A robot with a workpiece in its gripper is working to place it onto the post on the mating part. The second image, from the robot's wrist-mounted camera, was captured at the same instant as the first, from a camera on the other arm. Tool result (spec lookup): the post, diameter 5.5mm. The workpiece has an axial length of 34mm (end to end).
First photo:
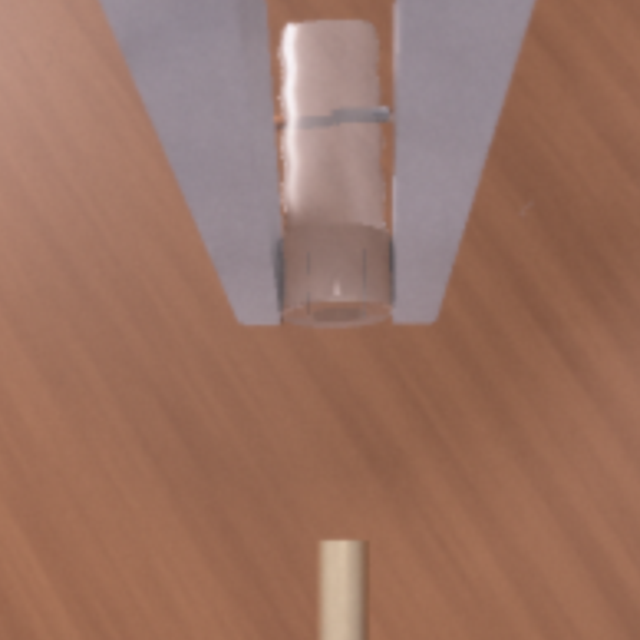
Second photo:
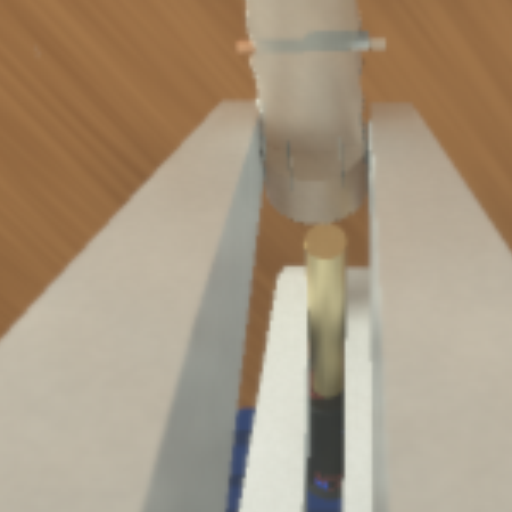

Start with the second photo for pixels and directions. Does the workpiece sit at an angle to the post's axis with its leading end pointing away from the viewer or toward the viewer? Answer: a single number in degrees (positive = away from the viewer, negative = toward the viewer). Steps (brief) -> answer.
Leading end at (317, 182)
20 mm back along its center line: (306, 58)
If it were straight, that would be at (314, 67)
The difference has a component of 8.7 px away from the viewer
At about 7.94 px/mm, that's 8.7 / 7.94 = 1.1 mm
Its back end leans asin(1.1 / 20) = 3° that way, so its leading end points toward the viewer
Answer: -3

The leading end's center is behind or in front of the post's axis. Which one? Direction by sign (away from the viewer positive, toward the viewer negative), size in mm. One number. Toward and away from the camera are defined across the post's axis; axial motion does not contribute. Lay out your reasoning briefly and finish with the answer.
The second photo: leading end at (317, 182), post at (325, 241)
The first photo: leading end at (337, 315), post at (343, 540)
Let g be the gap along the axis, d the offset away from the second photo's camera, and s the offset to the right in the second photo
s ≈ -0.7 mm
In the second photo it looks 6.5 mm out along the axis: 0.51 g + 0.86 d = 6.5
In the first photo it looks 23.1 mm out along the axis: 1.0 g = 23.1
Solving: g = 23.1 mm, d = -6.1 mm
Answer: -6.1

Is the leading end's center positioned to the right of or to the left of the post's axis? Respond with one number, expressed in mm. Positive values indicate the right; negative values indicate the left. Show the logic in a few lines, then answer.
Leading end at (317, 182), post at (325, 241)
Gap along the axis ≈ 23.1 mm
Pushed straight on, it lands at (321, 283)
Its miss has a component of 5.5 px to the left
Scale that way ≈ 7.79 px/mm
Offset = 5.5 / 7.79 = 0.7 mm
Answer: -0.7
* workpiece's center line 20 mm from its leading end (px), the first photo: (332, 137)
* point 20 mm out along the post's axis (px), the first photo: (343, 355)
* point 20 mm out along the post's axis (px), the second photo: (323, 152)
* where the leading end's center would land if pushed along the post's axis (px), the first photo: (337, 540)
